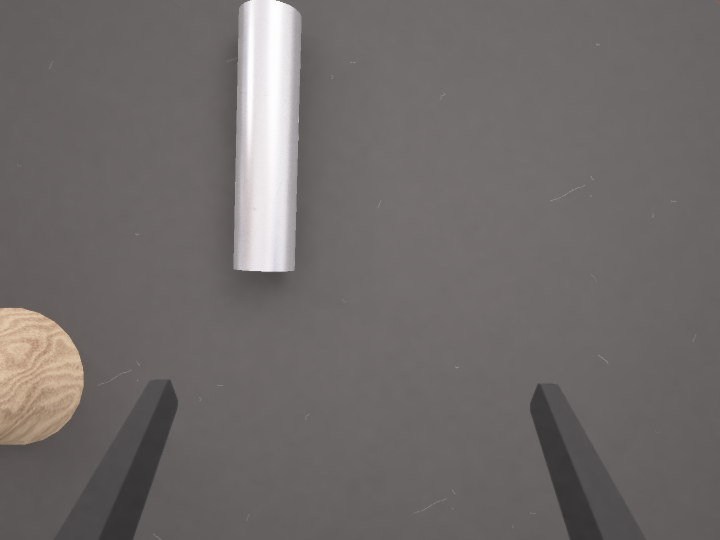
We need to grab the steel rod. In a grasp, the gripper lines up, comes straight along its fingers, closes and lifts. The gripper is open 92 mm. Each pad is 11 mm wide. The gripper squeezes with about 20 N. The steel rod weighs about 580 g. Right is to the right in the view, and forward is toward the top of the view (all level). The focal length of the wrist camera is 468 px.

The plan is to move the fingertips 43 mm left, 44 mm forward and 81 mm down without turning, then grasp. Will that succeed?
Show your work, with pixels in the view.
Open fingertips: [144, 227] and [361, 230]
Their height above the table: 37 mm
Way in: clear.
Between the pads: nothing. They close 7 mm short of it.
Answer: No
